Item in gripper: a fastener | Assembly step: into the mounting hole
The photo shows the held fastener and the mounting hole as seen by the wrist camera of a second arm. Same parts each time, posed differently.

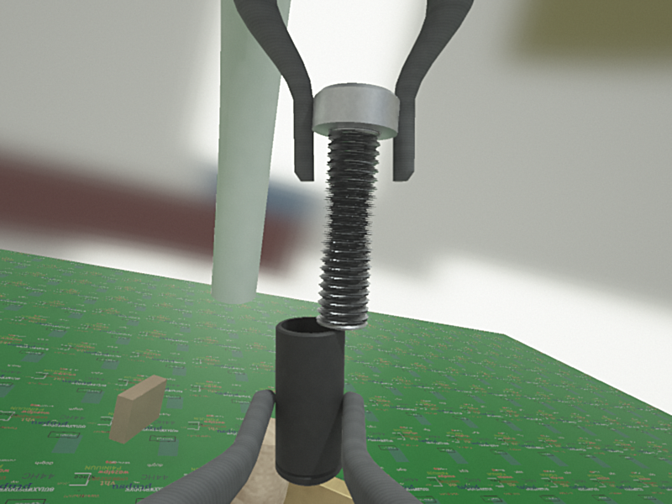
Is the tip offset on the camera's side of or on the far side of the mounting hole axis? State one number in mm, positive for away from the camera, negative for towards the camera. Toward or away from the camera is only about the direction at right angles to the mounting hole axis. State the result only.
-0.3
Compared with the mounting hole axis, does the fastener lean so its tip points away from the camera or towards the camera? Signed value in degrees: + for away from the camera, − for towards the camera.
0
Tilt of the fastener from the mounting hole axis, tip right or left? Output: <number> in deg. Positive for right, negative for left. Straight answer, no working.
-3
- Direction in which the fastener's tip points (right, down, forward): [-0.06, 0.99, 0.08]

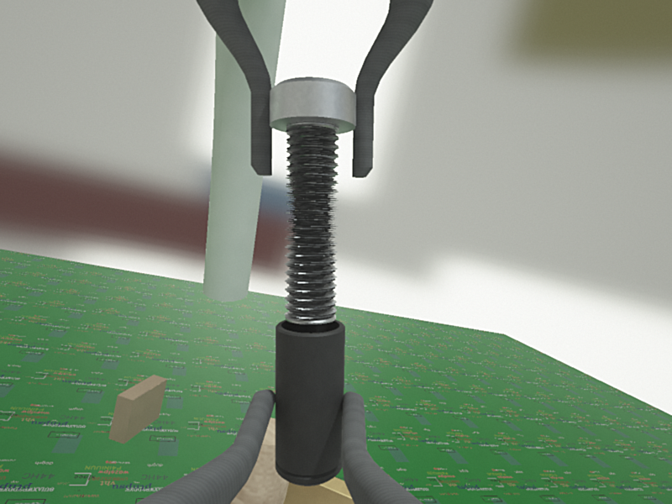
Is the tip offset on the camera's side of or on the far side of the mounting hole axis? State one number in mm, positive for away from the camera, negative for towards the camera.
0.0
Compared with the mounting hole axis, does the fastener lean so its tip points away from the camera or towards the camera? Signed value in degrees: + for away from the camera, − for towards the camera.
0
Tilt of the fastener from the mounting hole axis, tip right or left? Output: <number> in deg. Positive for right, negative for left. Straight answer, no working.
0
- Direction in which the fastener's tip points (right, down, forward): [-0.02, 1.00, 0.09]

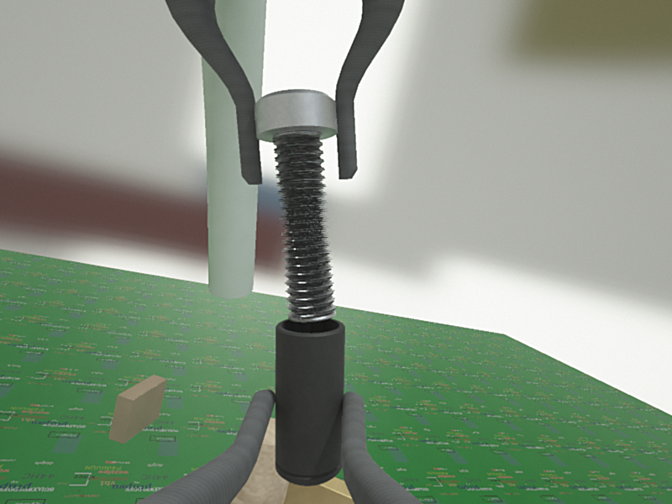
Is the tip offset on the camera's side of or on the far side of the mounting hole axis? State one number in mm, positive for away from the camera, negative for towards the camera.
4.7
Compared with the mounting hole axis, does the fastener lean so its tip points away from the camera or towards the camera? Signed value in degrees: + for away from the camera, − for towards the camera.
-1
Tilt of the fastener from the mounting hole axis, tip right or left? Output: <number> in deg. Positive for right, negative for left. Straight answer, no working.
5
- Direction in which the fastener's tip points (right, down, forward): [0.08, 0.99, 0.08]

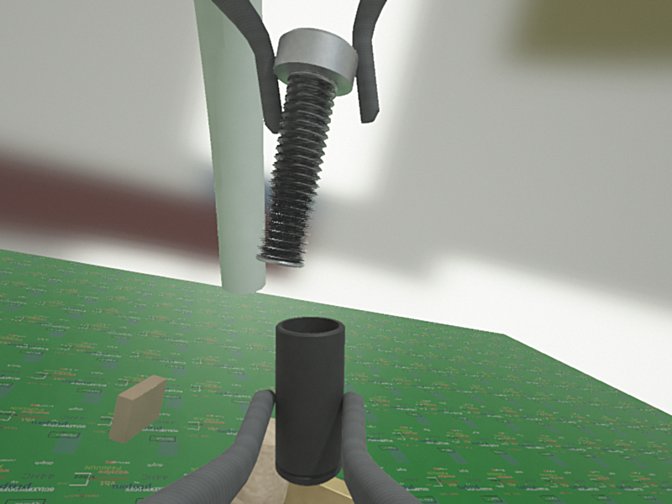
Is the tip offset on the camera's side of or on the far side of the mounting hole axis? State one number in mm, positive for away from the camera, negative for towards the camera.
4.6
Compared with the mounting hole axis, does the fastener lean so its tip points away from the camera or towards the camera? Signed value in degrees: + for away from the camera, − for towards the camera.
-1
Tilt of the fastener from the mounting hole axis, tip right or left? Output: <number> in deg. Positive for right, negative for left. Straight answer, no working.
-10
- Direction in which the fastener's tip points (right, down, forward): [-0.19, 0.98, 0.04]
